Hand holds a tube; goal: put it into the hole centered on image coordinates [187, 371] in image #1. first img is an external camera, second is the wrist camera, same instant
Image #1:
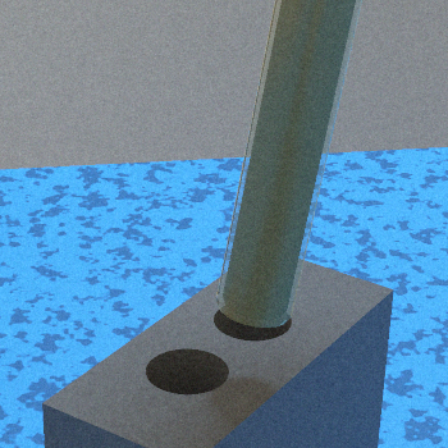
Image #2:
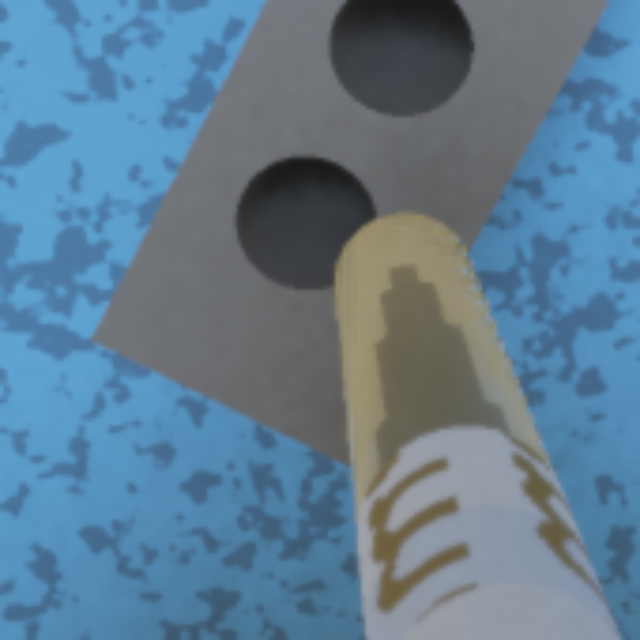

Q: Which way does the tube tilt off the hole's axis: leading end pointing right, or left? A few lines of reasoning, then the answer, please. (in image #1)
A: Leading end at (253, 311)
30 mm back along its center line: (294, 112)
If it were straight, that would be at (261, 117)
The difference has a component of 34.6 px right
At about 7.46 px/mm, that's 34.6 / 7.46 = 4.6 mm
Its back end leans asin(4.6 / 30) = 9° that way, so its leading end points left
=> Left
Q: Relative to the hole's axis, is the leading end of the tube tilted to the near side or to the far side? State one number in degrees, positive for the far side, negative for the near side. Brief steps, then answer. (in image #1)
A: If it were straight, the tube would be seen about 59° from end-on
It's seen about 66° from end-on
Its back end leans 66 - 59 = 7° to the far side, so its leading end points to the near side
=> -7
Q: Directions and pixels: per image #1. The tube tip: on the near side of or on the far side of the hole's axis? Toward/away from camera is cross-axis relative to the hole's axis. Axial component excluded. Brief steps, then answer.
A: Image #1: leading end at (253, 311), hole at (187, 371)
Image #2: leading end at (403, 277), hole at (306, 223)
Let g be the gap along the axis, d the offset away from image #1's camera, and s the offset to the right in image #1
s ≈ 9.3 mm
In image #1 it looks 8.6 mm out along the axis: 0.84 g + 0.55 d - 0.02 s = 8.6
In image #2 it looks 1.3 mm out along the axis: 0.37 g - 0.83 d - 0.41 s = 1.3
Solving: g = 11.2 mm, d = -1.2 mm
=> Near side
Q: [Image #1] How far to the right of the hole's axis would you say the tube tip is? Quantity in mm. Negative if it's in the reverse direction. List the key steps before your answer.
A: Leading end at (253, 311), hole at (187, 371)
Gap along the axis ≈ 11.3 mm
Pushed straight in, it lands at (250, 377)
Its miss has a component of 63.0 px right
Scale that way ≈ 6.74 px/mm
Offset = 63.0 / 6.74 = 9.3 mm
=> +9.3
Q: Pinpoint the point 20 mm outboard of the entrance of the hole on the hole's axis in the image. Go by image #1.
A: (189, 252)
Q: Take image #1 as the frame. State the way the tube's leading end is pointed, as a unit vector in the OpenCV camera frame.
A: [-0.19, 0.90, 0.40]
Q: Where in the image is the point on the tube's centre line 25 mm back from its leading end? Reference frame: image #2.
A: (425, 370)
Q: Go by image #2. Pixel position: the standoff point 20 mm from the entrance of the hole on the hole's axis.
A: (271, 313)
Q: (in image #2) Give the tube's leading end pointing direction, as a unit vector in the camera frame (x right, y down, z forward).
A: [-0.15, -0.09, 0.99]
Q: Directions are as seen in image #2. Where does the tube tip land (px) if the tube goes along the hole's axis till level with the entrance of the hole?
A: (414, 229)
